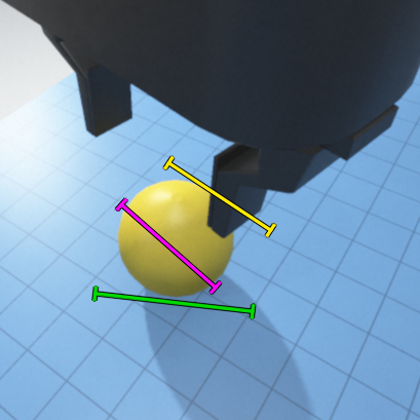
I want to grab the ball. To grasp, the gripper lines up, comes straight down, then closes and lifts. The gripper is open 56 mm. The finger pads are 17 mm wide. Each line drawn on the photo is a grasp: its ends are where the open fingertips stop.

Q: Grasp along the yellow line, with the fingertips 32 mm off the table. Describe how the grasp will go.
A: It slips out as the fingers close.
